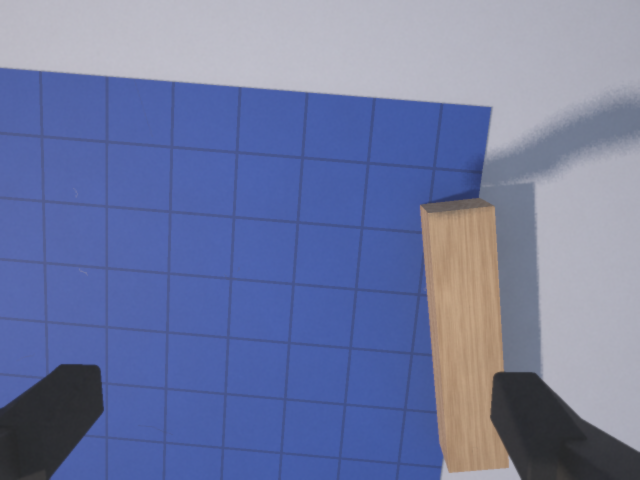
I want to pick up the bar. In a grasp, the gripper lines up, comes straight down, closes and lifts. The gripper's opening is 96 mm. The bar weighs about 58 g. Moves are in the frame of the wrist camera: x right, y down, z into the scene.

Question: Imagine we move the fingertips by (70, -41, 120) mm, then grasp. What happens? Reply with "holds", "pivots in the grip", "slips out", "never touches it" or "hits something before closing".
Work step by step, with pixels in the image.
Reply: Open fingertips: (354, 232) and (565, 234)
Their height above the table: 17 mm
Way in: clear.
The fingers overlap it by 10 mm from their tips.
Width at the pads: 29 mm
Once gripped, the pads press on it about 5° from head-on.
Weight: about 58 g
Center of mass: (464, 335), 51 mm horizontally from the middle of where it's gripped
The pads can hold that.
Answer: holds

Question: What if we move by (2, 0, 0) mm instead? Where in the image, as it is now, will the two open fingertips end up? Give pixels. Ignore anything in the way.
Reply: (109, 389) and (497, 396)

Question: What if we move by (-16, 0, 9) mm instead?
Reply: (56, 380) and (419, 387)

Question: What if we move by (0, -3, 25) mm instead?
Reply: (135, 355) and (464, 361)

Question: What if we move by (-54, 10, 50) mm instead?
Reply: (0, 380) and (284, 386)

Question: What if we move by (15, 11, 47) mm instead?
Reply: (201, 386) and (492, 391)
